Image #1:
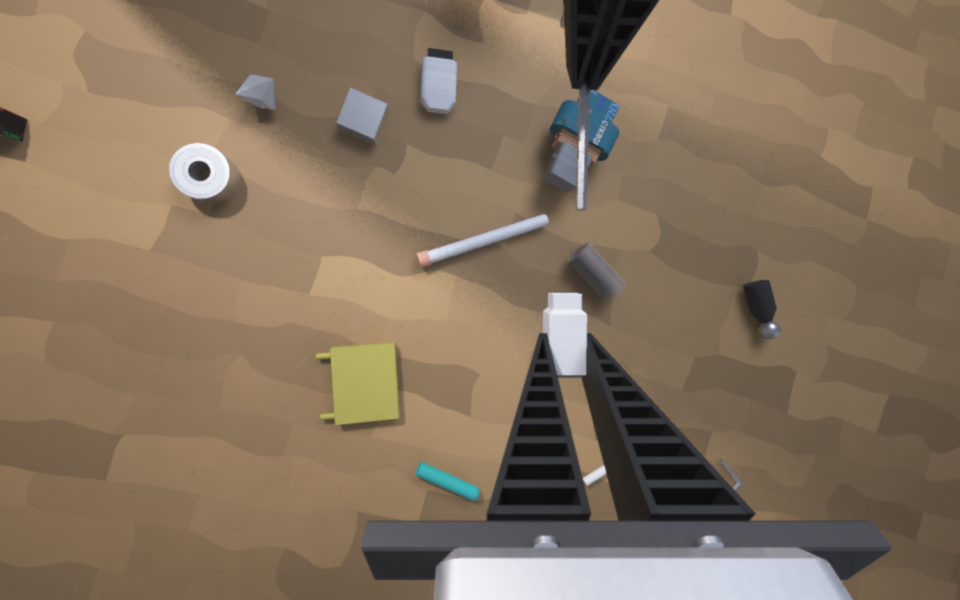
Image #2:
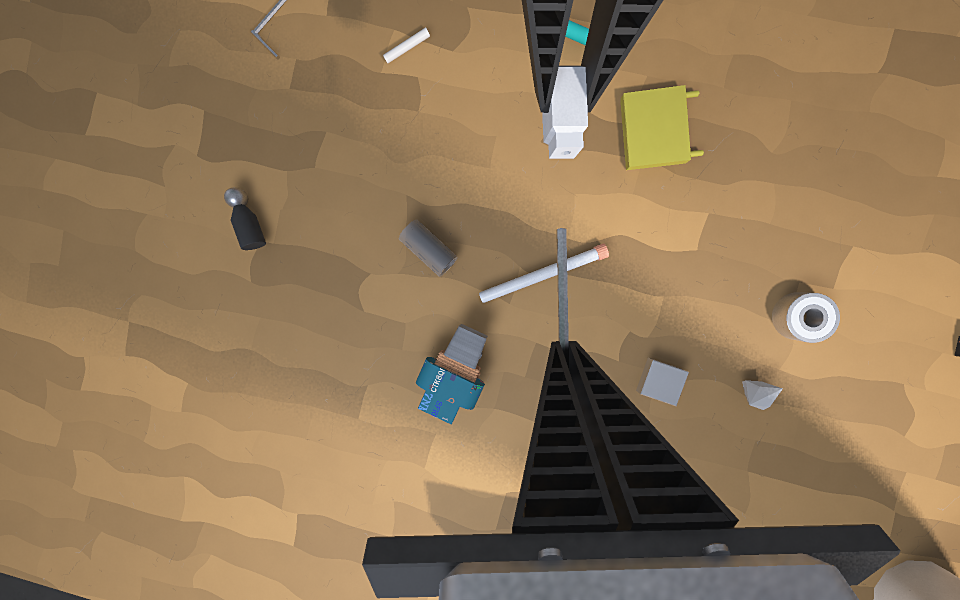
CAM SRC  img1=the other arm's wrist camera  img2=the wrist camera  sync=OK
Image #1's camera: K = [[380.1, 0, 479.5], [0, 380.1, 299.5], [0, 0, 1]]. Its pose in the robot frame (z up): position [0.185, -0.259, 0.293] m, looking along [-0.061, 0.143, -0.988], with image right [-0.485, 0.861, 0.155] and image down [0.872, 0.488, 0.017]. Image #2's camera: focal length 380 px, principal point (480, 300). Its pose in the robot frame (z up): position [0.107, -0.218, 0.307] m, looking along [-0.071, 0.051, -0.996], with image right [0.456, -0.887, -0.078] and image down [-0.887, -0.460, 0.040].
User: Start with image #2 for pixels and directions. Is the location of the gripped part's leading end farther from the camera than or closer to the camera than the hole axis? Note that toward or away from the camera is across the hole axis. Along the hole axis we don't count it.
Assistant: Closer
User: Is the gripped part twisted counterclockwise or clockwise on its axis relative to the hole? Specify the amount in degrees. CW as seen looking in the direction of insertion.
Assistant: Hard to tell from this view: probably between 32° clockwise and 13° counterclockwise. A closer look or another angle would help.
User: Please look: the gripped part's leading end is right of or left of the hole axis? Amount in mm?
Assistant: Left, 2.8 mm
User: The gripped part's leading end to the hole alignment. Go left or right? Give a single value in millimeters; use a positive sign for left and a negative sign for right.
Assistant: -2.8
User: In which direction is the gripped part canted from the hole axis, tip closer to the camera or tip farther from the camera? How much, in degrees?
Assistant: Closer, 1°
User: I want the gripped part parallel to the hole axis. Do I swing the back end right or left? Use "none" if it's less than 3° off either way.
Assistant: none
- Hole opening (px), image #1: (564, 293)
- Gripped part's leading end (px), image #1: (580, 209)
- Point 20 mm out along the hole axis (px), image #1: (565, 238)
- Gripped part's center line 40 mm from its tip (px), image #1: (584, 91)
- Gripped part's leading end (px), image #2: (561, 228)
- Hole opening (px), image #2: (565, 152)
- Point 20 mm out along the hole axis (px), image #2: (568, 206)
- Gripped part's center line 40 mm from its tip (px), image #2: (563, 339)
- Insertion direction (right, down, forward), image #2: [-0.04, -1.00, 0.01]
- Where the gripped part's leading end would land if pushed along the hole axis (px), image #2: (557, 148)
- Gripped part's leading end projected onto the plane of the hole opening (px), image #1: (579, 294)
